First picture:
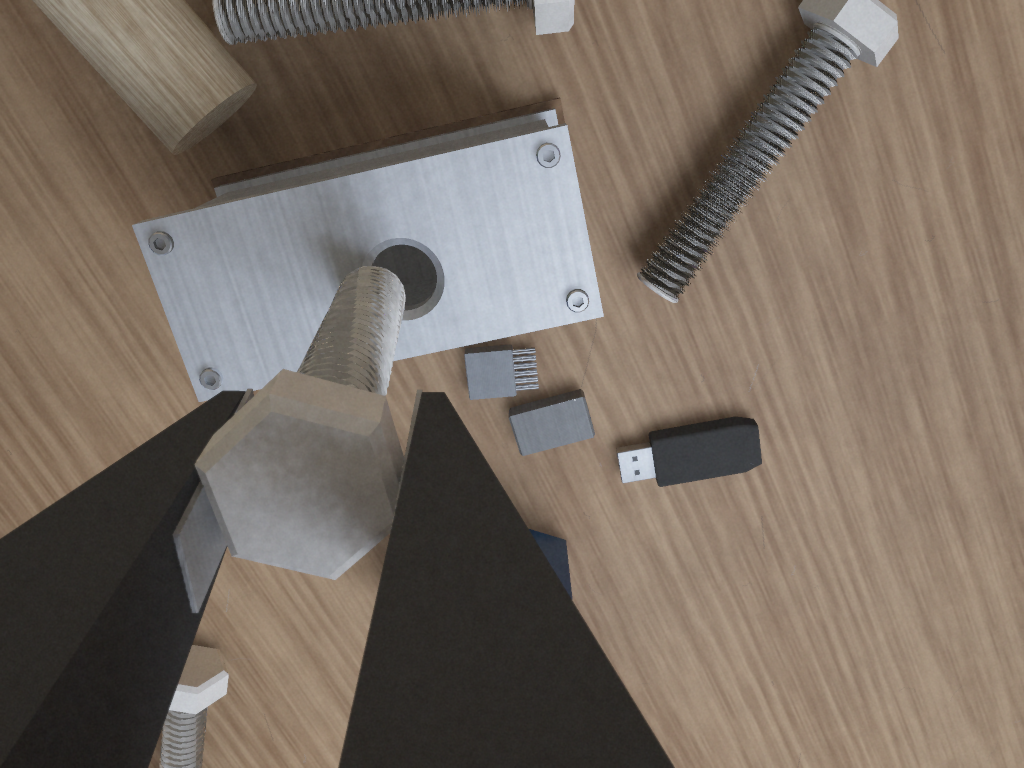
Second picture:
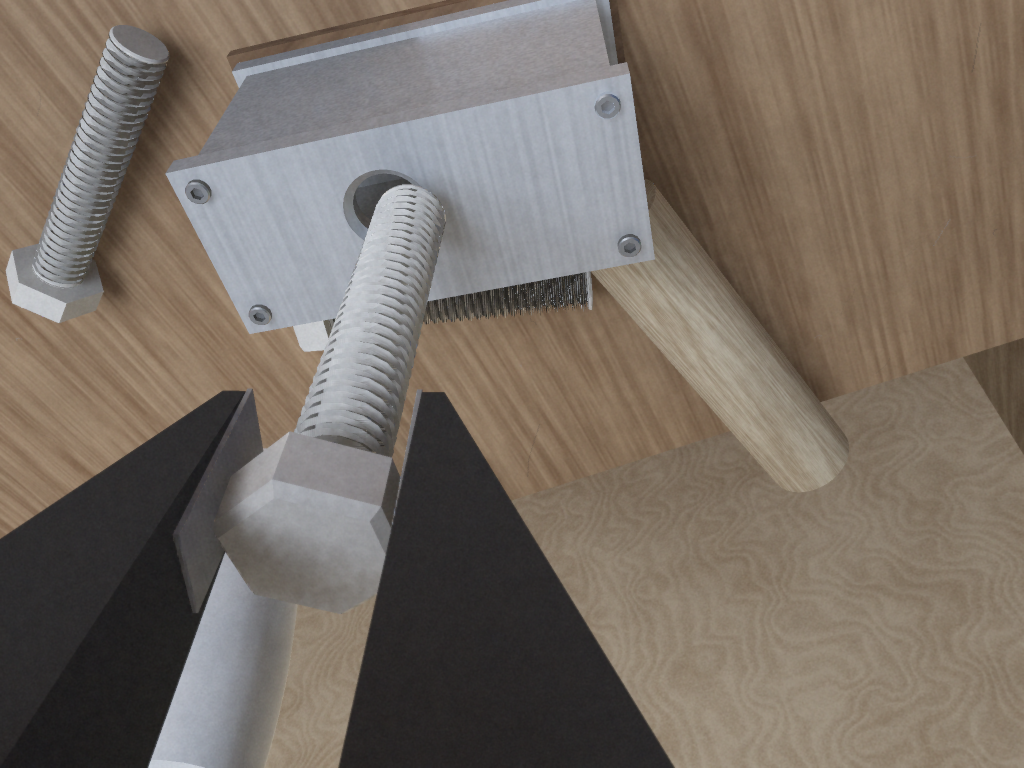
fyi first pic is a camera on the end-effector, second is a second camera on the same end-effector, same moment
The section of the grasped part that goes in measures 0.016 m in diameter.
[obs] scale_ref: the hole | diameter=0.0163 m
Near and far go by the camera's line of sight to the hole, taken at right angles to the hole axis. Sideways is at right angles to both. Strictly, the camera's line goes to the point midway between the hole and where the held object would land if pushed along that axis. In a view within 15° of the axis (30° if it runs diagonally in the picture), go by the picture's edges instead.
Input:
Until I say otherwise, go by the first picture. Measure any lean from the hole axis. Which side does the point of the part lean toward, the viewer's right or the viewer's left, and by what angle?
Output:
The viewer's left, 3.0°
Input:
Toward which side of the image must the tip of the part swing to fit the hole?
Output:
Right
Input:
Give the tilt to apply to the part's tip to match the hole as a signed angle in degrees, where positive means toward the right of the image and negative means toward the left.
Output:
+3.0°
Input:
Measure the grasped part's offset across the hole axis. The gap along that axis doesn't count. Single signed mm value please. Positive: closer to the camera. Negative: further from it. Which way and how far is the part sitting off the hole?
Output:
-5
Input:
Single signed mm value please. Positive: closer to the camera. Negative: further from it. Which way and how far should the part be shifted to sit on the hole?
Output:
5
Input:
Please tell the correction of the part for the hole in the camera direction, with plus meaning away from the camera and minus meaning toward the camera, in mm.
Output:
-5 mm
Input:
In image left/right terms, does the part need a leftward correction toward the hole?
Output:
No
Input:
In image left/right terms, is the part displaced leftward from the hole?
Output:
Yes
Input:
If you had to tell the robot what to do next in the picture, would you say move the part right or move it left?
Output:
I'd say move it right.
